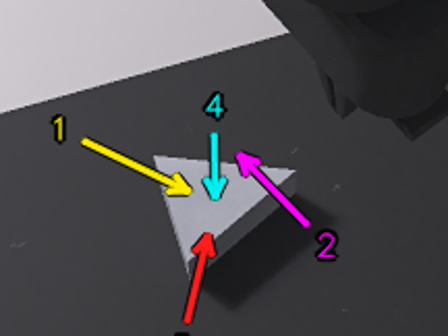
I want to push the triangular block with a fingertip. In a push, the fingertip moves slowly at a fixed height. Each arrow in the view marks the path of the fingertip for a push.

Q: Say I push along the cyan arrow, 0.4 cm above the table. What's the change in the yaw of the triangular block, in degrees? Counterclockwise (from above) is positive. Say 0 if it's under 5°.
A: 0
